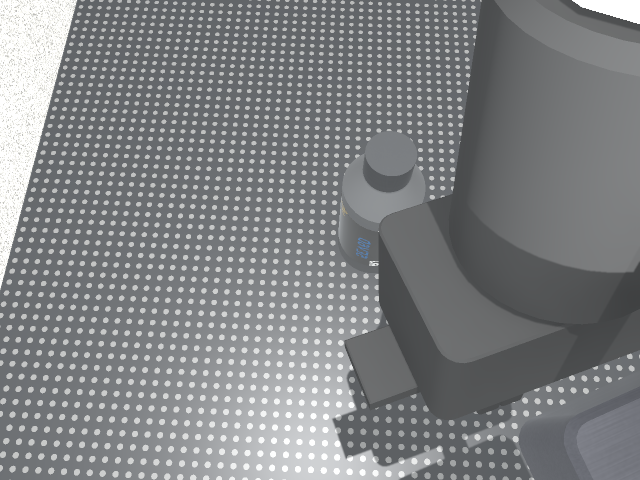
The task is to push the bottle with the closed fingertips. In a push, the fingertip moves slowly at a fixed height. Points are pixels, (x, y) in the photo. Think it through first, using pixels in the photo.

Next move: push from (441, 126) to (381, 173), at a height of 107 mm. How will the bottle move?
Center of mass: (378, 210)
The push is 107 mm up, and the edge of the base is 25 mm past the center of mass.
Tipping takes table friction over about 0.2, and most tables have more.
Answer: It starts to tip over.
